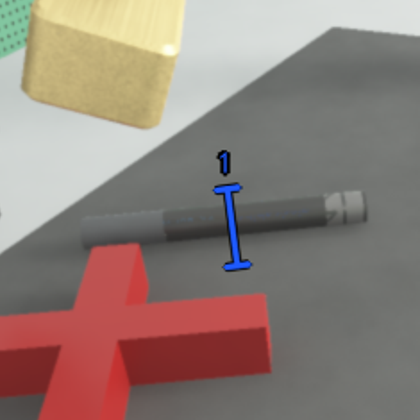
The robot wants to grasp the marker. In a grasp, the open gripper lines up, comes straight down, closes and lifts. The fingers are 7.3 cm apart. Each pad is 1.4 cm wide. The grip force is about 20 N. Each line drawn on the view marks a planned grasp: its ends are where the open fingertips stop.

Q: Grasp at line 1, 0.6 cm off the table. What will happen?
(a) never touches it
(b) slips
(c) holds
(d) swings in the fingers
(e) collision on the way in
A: c
